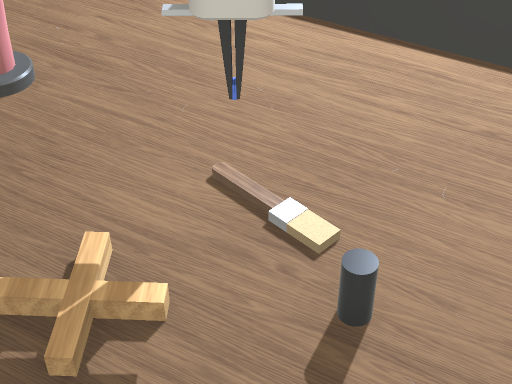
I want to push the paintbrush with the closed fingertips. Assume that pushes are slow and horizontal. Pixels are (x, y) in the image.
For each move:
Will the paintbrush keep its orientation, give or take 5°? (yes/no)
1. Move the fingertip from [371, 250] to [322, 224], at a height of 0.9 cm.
yes
